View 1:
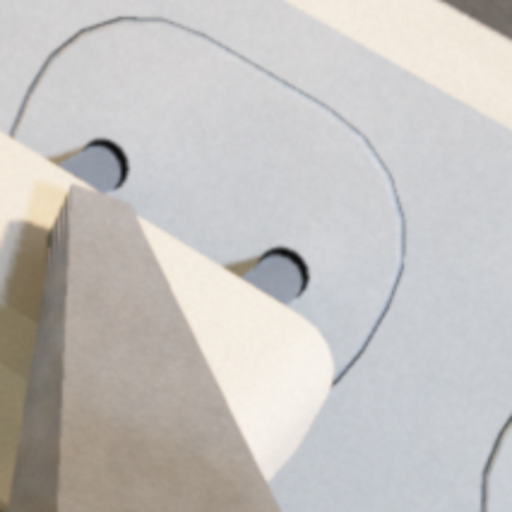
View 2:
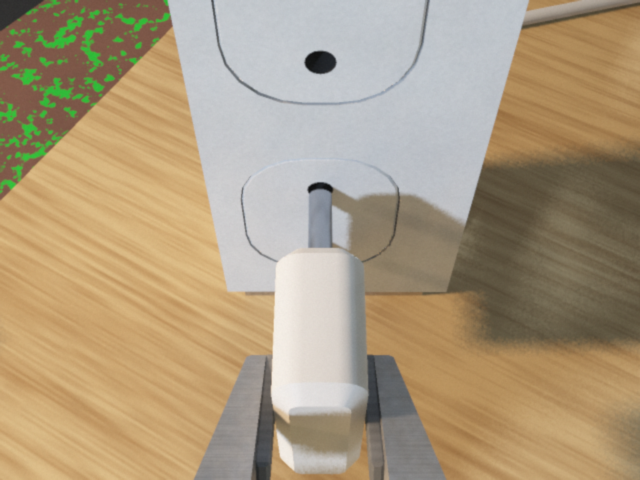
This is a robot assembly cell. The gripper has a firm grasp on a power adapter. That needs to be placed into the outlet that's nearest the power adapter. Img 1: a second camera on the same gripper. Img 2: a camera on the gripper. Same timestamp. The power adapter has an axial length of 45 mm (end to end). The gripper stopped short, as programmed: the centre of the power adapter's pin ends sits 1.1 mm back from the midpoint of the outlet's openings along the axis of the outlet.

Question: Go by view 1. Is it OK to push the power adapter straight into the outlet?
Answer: Yes. It's lined up and straight, so push it straight in.
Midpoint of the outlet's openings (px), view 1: (192, 218)
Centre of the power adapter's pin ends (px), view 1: (188, 222)
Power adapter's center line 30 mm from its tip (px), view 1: (38, 330)
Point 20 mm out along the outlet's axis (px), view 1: (98, 286)
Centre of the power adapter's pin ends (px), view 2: (320, 222)
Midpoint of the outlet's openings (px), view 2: (320, 218)
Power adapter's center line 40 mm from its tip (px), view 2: (319, 418)
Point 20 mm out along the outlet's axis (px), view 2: (320, 307)
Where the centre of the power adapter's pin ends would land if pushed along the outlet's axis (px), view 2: (320, 218)
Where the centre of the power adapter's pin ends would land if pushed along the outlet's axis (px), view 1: (193, 219)
